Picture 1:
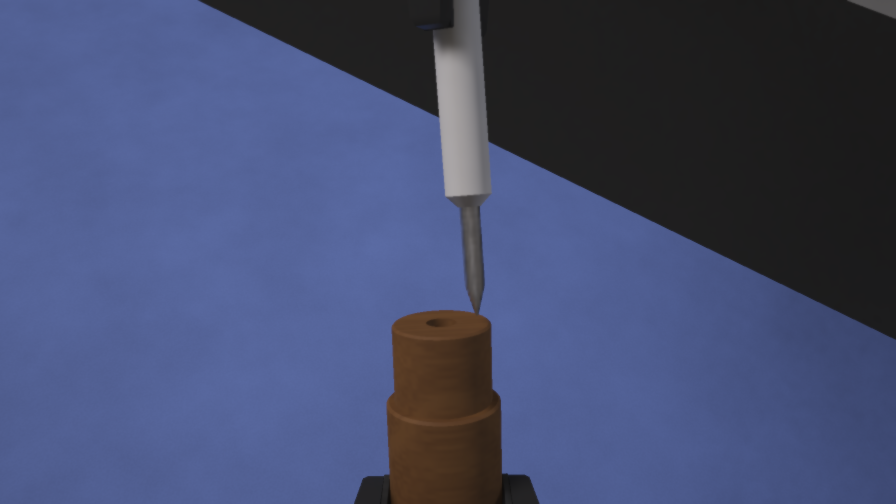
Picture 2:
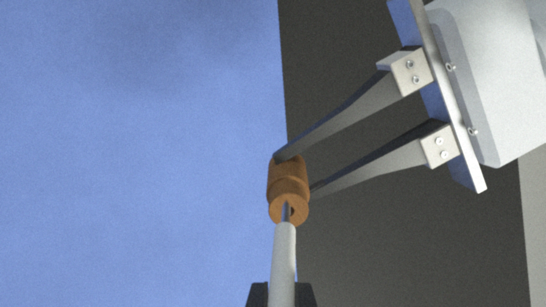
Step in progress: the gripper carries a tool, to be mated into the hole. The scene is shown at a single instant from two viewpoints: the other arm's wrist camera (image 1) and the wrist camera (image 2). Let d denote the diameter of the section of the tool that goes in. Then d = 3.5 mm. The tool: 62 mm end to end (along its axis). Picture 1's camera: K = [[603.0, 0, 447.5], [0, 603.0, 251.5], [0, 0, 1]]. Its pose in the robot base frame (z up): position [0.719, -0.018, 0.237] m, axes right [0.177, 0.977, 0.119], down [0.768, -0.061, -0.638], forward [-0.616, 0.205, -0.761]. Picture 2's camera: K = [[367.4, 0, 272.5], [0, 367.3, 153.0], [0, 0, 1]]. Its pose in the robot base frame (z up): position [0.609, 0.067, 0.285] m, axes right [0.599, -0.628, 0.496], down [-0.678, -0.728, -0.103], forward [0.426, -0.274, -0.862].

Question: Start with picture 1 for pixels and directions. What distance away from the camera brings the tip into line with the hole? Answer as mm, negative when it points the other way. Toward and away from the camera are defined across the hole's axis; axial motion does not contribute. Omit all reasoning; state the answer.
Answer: 2.0

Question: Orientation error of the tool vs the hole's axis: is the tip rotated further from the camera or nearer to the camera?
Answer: Nearer

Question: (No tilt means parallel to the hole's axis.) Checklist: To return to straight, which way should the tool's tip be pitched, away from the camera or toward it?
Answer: The tip should be pitched 4° away from the camera.

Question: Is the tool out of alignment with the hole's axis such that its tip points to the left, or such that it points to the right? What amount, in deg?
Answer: Right, 3°

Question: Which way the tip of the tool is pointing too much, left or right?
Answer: It points too much to the right.
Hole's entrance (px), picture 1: (441, 322)
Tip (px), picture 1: (477, 315)
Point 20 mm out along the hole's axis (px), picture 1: (437, 207)
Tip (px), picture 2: (286, 200)
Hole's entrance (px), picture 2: (288, 211)
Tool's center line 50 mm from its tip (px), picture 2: (281, 293)
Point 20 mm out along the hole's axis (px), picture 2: (289, 238)
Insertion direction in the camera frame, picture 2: [0.02, -0.37, 0.93]
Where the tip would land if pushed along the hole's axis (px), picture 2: (286, 198)
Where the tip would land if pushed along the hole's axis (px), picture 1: (477, 325)

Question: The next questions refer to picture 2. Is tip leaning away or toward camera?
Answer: toward
